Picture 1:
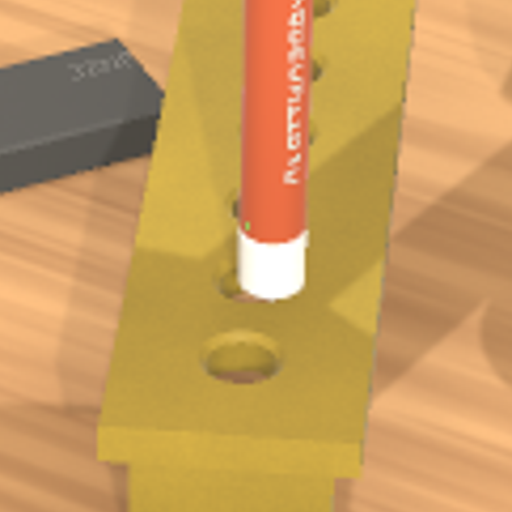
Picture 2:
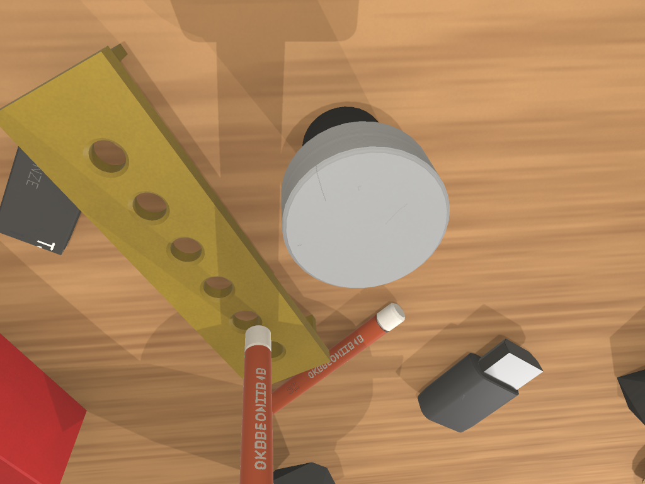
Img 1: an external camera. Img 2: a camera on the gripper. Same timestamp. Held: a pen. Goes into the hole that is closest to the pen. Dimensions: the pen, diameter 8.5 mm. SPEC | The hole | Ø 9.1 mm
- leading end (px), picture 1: [271, 284]
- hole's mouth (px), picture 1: [254, 278]
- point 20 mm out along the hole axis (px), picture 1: [256, 148]
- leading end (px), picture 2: [258, 331]
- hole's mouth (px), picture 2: [245, 322]
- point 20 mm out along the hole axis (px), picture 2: [242, 370]
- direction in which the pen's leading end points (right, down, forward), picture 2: [-0.10, -0.60, 0.79]
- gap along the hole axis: 2.1 mm
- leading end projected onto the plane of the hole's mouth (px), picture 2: [258, 327]
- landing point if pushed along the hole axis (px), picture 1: [271, 298]
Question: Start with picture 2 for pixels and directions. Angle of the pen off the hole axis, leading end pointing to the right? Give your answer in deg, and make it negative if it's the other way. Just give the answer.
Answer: -1.0
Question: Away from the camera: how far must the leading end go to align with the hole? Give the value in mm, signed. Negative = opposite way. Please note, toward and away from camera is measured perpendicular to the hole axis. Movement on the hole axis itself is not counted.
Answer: -2.1
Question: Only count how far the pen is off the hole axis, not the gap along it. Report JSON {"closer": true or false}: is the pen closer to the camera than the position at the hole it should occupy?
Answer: {"closer": false}
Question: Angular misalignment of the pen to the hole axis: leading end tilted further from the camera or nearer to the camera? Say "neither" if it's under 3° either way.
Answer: neither
